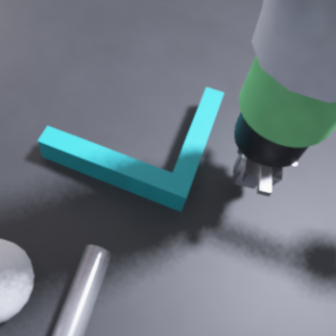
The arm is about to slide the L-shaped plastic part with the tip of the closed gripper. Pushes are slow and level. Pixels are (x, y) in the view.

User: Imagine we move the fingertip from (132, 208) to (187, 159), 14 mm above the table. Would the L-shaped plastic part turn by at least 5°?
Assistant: Yes.
